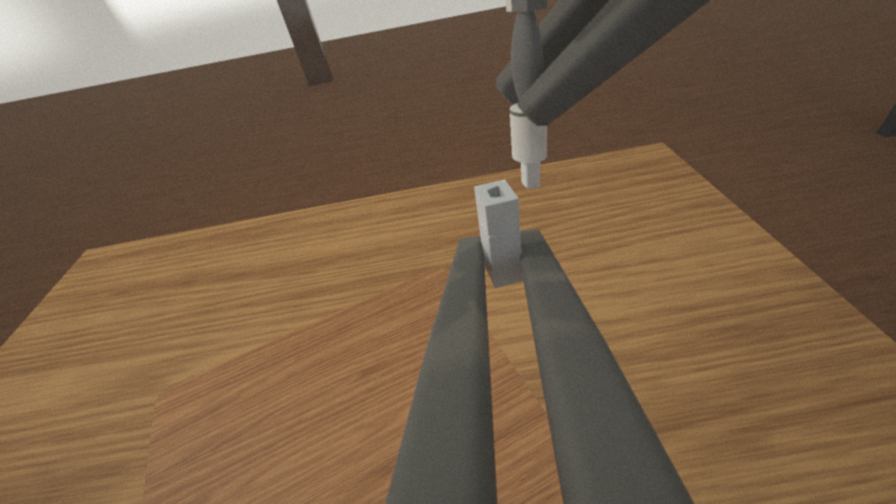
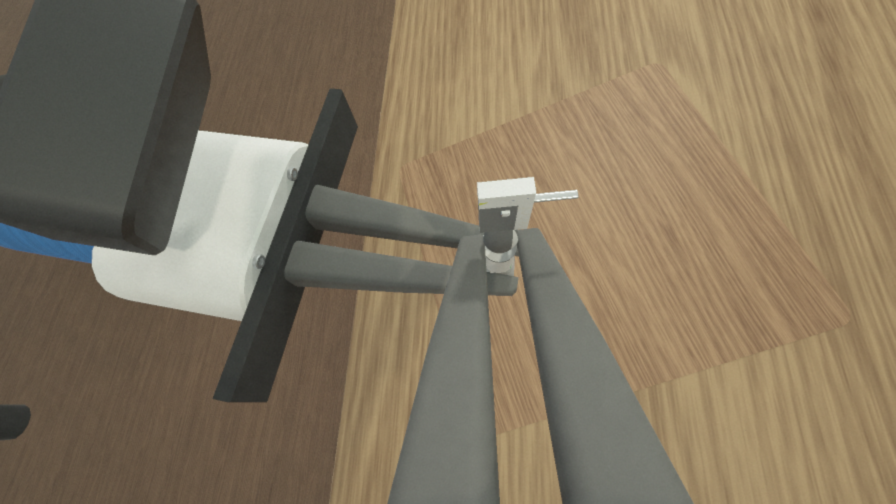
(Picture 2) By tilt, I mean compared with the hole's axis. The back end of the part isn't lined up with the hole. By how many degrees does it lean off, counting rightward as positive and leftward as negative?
+3°
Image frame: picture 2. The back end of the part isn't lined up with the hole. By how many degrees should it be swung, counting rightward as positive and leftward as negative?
-3°
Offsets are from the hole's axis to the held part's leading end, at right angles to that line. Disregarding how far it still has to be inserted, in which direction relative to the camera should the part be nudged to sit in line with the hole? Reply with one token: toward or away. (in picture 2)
away
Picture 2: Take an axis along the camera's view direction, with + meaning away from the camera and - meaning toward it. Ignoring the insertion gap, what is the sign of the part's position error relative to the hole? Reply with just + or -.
-
